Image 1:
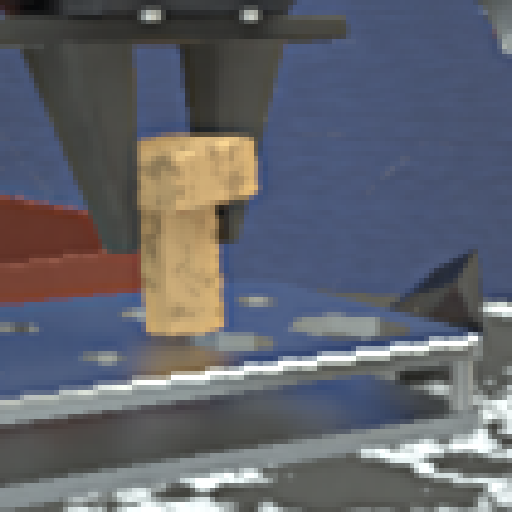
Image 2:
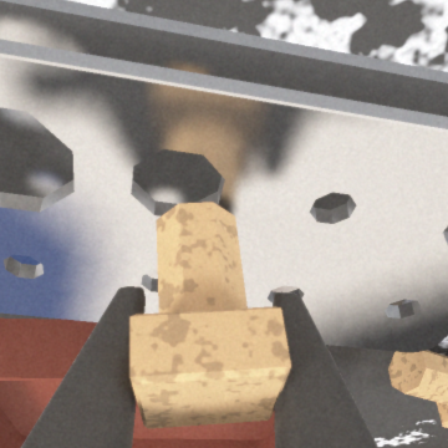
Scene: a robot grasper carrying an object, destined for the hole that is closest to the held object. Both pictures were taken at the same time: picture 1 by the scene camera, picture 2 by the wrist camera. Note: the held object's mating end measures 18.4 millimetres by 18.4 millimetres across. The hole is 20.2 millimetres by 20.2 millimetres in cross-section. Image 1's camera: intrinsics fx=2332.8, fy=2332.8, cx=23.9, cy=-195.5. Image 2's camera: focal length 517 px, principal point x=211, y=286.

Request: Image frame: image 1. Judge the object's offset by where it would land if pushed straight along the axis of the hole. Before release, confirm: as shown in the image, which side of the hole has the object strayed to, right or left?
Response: Left
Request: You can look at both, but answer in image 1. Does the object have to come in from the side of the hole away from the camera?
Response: Yes
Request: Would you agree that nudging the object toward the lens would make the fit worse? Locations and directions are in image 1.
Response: No
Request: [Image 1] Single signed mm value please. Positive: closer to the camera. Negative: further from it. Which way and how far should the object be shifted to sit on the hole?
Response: 4
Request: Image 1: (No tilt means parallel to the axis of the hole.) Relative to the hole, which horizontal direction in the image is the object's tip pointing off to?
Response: Right
